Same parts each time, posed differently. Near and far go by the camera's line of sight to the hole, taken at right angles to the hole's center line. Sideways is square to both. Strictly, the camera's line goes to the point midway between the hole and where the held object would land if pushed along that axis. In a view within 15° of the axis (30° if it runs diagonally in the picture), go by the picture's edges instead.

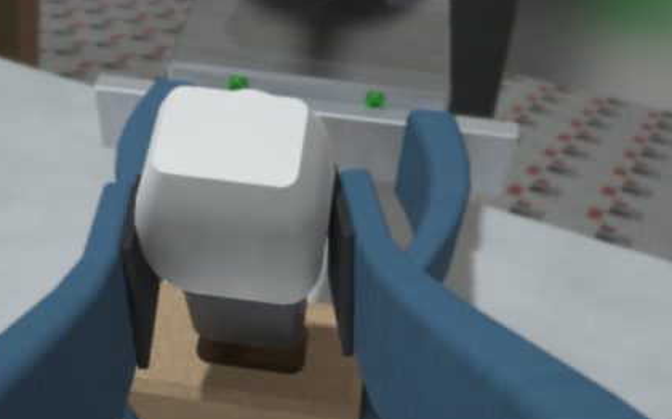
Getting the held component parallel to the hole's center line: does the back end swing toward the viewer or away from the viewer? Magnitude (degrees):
0°

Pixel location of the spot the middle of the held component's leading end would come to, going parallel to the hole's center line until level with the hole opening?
(252, 343)

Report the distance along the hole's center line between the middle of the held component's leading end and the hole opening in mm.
7.7 mm

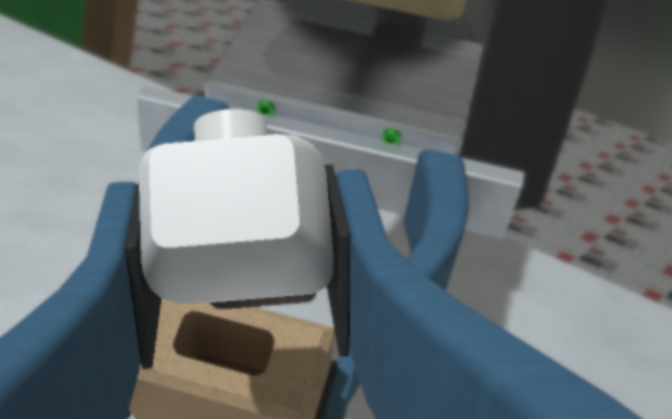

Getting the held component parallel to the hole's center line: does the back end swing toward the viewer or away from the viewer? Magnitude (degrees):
14° away

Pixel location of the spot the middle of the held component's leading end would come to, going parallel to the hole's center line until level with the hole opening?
(268, 337)

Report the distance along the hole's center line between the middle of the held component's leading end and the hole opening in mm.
22.4 mm

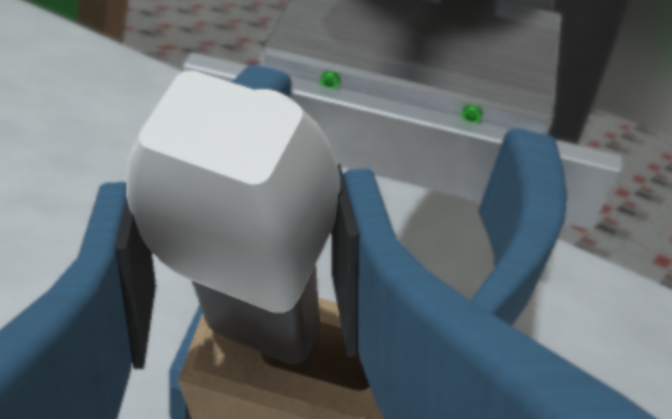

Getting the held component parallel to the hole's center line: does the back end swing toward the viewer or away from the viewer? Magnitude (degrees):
2° toward

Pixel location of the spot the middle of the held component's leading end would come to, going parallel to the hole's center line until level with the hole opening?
(264, 334)

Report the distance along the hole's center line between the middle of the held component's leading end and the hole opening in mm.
0.7 mm

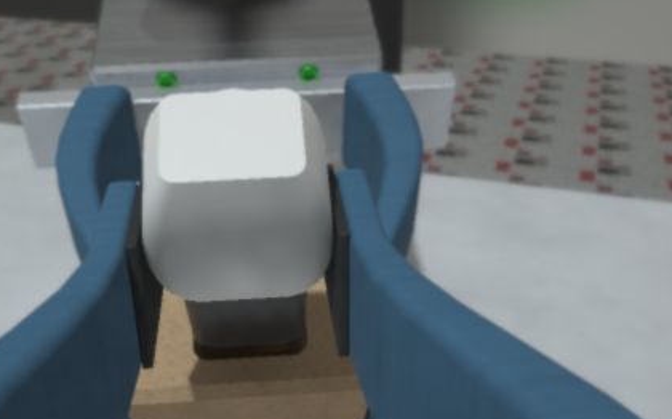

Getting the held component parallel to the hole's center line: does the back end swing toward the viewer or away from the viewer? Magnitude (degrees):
0°

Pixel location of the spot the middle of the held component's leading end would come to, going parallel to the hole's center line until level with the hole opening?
(249, 330)

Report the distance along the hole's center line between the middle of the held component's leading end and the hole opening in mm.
1.5 mm

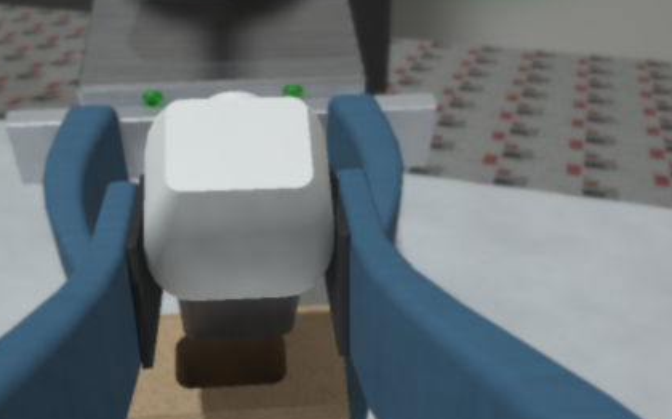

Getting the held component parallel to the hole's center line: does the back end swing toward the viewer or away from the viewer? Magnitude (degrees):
2° away

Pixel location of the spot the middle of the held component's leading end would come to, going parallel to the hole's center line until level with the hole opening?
(239, 337)

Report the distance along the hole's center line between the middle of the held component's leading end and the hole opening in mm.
7.6 mm

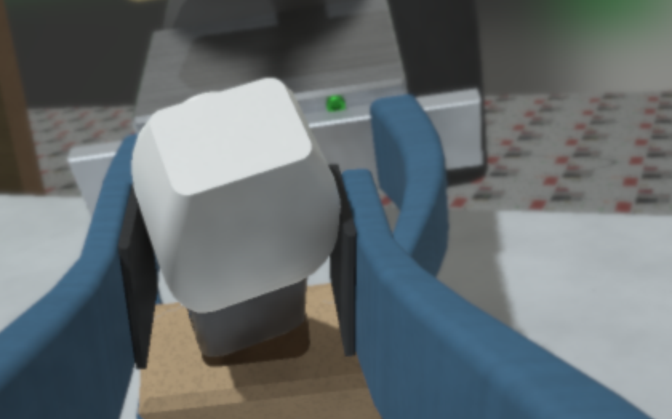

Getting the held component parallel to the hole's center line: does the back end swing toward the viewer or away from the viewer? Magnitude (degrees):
8° away

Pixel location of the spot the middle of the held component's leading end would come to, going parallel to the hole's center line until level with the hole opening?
(257, 345)

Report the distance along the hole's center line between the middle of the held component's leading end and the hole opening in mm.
7.2 mm

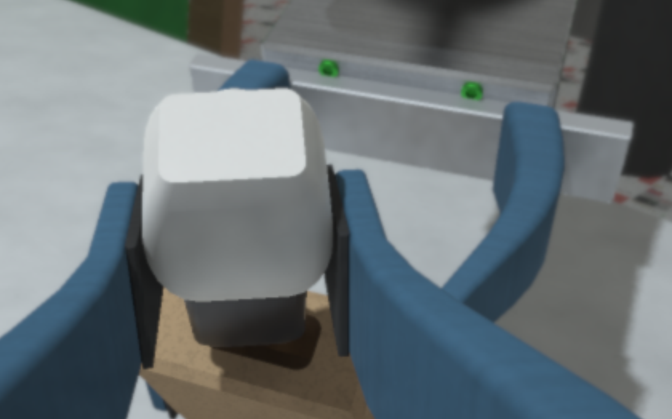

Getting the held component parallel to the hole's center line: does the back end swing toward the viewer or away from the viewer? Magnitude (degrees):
5° away

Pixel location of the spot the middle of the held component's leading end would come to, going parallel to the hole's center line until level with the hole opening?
(251, 329)

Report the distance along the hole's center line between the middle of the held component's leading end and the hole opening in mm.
1.3 mm

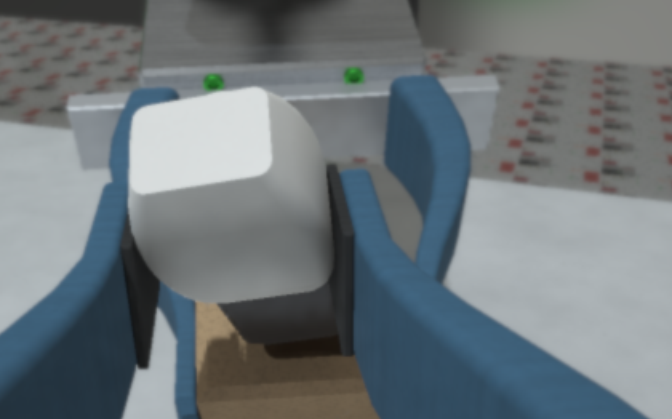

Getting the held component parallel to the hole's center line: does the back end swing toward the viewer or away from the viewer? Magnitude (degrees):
2° away

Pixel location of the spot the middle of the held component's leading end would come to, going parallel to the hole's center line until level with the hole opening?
(298, 331)

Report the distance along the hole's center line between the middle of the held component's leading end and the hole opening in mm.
4.4 mm
